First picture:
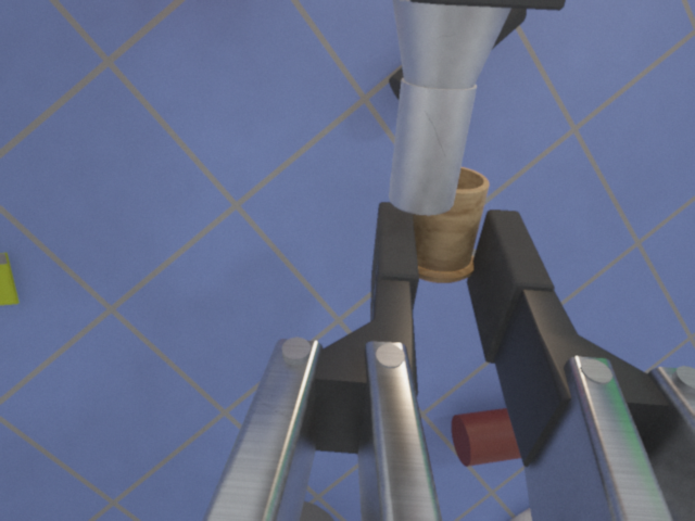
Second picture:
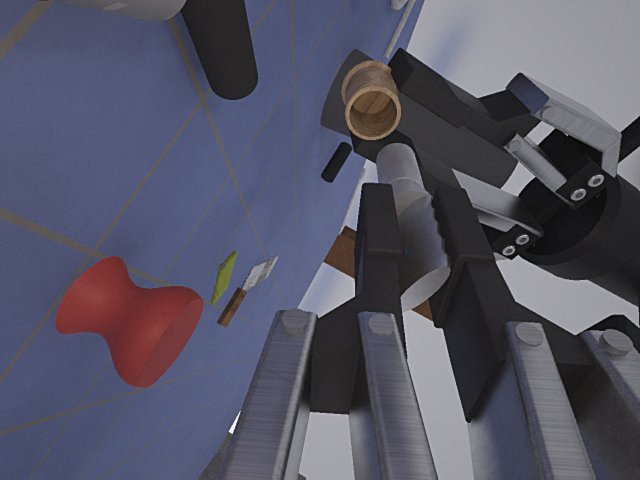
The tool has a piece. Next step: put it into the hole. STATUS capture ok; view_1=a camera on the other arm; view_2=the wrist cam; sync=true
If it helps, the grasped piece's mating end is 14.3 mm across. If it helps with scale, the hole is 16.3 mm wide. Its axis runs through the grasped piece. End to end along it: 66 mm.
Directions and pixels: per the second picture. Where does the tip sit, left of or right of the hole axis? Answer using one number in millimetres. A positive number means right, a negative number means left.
+5.1
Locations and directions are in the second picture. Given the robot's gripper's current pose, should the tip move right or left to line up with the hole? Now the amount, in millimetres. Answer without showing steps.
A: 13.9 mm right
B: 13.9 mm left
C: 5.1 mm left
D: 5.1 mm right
C
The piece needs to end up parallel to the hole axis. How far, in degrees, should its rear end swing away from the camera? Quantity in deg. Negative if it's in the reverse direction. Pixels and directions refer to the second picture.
0
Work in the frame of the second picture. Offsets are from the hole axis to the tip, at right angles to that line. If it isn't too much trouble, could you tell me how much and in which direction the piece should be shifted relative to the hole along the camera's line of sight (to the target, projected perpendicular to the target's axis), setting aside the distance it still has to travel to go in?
18.7 mm toward the camera
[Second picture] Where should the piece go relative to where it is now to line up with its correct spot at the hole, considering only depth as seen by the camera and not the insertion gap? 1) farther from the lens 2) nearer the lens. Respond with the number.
2
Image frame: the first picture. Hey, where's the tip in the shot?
[420, 201]
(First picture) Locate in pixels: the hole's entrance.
[451, 176]
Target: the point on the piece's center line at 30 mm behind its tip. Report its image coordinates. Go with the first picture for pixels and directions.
[443, 52]
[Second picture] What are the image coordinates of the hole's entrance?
[373, 114]
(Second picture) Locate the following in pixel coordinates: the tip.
[395, 160]
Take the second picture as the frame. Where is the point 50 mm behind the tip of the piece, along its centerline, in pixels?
[412, 247]
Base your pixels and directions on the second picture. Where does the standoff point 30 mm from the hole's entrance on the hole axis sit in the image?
[378, 155]
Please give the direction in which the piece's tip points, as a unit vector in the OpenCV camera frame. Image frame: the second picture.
[0.05, -0.63, 0.78]
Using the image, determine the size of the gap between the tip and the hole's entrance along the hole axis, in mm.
0.1 mm
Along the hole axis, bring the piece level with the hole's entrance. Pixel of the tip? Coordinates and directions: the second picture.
[395, 159]
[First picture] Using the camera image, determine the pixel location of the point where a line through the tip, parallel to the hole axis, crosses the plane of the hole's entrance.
[420, 202]
